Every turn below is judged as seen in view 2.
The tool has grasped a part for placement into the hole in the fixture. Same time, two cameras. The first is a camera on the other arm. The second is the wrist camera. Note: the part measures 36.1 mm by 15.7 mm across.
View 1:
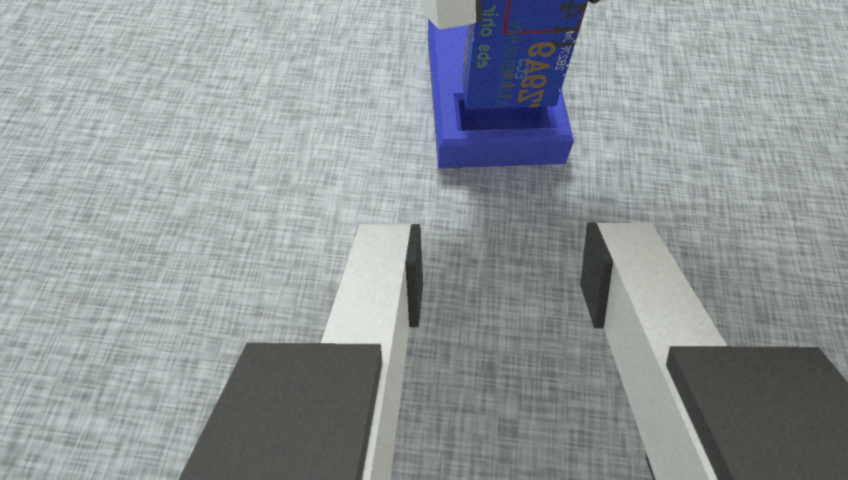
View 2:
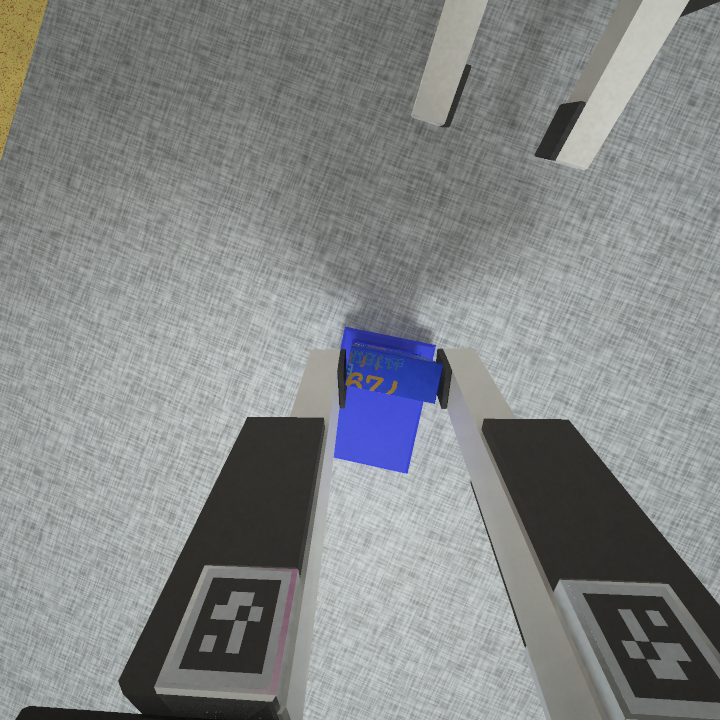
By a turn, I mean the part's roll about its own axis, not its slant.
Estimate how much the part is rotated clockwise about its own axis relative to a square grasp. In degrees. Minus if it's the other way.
12
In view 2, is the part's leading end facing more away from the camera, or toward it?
away
